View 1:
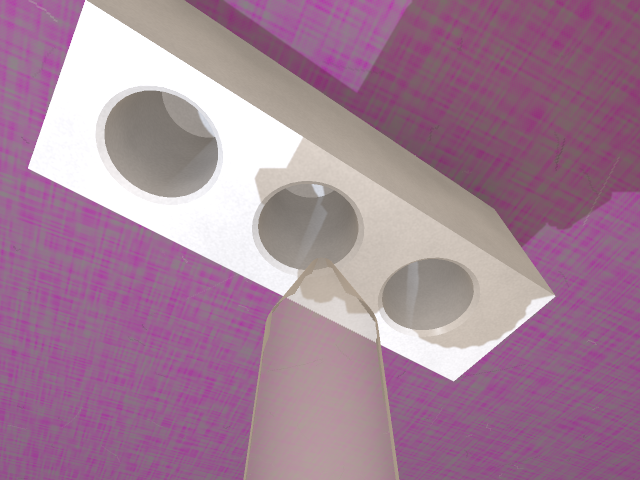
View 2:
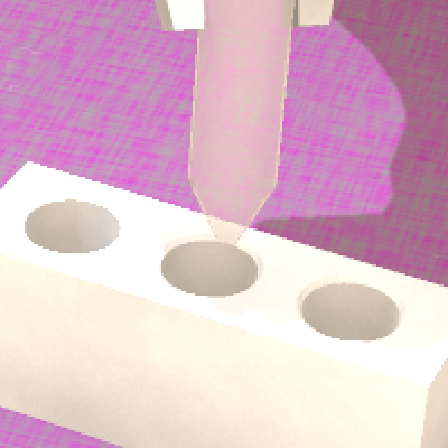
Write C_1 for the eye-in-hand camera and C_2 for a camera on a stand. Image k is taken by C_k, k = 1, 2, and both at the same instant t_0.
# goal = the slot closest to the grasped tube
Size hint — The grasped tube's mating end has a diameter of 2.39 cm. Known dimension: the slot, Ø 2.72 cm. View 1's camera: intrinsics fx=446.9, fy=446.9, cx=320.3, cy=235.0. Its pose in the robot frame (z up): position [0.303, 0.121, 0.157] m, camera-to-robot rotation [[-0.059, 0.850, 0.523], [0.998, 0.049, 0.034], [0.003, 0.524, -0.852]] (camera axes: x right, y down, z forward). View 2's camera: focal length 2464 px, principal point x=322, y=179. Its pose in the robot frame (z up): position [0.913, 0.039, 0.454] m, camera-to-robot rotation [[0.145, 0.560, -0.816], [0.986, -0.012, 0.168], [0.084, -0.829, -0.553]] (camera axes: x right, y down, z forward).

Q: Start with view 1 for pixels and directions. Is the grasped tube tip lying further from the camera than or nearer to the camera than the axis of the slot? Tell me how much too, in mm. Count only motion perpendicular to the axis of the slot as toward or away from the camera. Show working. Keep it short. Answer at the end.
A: View 1: tip at x=321, y=267, slot at x=308, y=232
View 2: tip at x=227, y=239, slot at x=209, y=264
Let g be the gap along the axis, d the offset away from view 1's camera, and s the offset to the right in view 1
s ≈ 3.7 mm
In view 1 it looks 8.6 mm out along the axis: 0.52 g + 0.85 d - 0.03 s = 8.6
In view 2 it looks 7.3 mm out along the axis: 0.81 g - 0.57 d + 0.11 s = 7.3
Solving: g = 11.0 mm, d = 3.5 mm
Answer: further, 3.5 mm
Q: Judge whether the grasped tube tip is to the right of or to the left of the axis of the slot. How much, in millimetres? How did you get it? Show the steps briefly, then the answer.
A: Tip at x=321, y=267, slot at x=308, y=232
Gap along the axis ≈ 11.0 mm
Pushed straight in, it lands at x=321, y=243
Its miss has a component of 13.6 px to the right
Scale that way ≈ 3.7 px/mm
Offset = 13.6 / 3.7 = 3.7 mm
Answer: right, 3.7 mm
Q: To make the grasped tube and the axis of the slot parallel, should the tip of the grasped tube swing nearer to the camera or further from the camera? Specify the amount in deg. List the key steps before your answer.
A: Tip at x=321, y=267
30 mm back along its center line: x=321, y=363
If it were straight, that would be at x=322, y=357
The difference has a component of 6.5 px further from the camera
At about 3.61 px/mm, that's 6.5 / 3.61 = 1.8 mm
Its rear end leans asin(1.8 / 30) = 3° that way, so its tip points nearer to the camera
Answer: further, 3 degrees
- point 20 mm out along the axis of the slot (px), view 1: x=306, y=277
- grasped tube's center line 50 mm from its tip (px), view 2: x=239, y=90
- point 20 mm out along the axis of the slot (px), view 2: x=213, y=205
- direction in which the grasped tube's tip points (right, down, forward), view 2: [-0.09, 0.79, 0.60]
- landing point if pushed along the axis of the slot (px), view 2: x=224, y=271
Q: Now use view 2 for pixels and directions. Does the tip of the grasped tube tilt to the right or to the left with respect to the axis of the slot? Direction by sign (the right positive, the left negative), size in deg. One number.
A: 0
